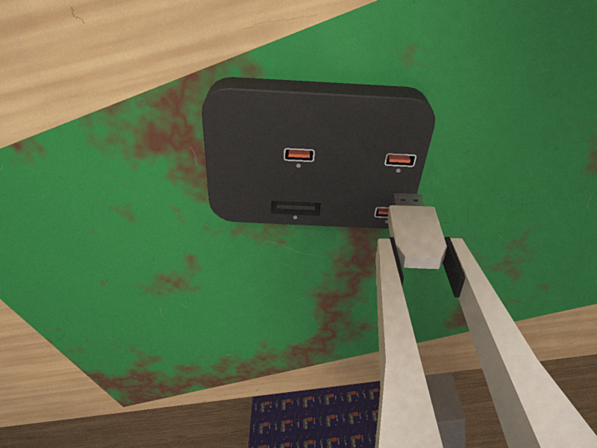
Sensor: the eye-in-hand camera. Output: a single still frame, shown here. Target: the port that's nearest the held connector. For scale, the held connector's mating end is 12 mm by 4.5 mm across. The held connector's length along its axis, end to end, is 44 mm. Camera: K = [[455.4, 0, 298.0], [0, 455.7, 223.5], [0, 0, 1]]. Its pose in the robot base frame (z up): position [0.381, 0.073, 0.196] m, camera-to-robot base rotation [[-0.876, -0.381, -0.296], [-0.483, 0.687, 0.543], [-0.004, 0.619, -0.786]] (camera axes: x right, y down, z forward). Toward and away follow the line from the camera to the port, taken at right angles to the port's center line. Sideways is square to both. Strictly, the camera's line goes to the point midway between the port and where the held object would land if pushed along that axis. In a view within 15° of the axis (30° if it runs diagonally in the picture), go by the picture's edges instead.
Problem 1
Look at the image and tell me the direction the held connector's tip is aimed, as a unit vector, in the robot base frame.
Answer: [-0.09, 0.02, -1.00]
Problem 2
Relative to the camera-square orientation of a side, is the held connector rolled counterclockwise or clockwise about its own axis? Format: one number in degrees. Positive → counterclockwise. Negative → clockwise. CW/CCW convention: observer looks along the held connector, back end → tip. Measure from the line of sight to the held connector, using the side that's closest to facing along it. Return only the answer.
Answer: -18
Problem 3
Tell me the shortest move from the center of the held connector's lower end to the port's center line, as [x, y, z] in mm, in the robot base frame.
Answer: [2.7, -5.2, 0.0]
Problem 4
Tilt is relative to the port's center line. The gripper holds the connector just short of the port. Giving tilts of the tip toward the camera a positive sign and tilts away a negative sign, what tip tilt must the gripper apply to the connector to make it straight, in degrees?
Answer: +5°
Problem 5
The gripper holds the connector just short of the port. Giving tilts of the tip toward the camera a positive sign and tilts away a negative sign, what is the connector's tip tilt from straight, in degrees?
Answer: -5°
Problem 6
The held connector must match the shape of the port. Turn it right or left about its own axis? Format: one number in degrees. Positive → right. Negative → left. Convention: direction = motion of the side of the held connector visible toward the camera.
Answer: 4
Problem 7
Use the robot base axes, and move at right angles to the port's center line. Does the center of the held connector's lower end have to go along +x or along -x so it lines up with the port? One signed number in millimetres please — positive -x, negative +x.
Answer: -2.7
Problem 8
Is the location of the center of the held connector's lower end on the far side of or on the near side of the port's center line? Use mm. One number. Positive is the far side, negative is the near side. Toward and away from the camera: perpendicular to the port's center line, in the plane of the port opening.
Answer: 5.3
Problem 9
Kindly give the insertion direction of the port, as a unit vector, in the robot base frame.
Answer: [0.00, 0.00, -1.00]
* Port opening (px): (400, 160)
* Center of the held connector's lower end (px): (407, 197)
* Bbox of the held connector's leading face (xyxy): [392, 192, 421, 202]
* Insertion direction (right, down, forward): [0.00, -0.62, 0.79]
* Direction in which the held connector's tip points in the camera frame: [0.07, -0.57, 0.82]
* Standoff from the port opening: 21.7 mm
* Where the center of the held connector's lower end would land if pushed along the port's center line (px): (398, 171)
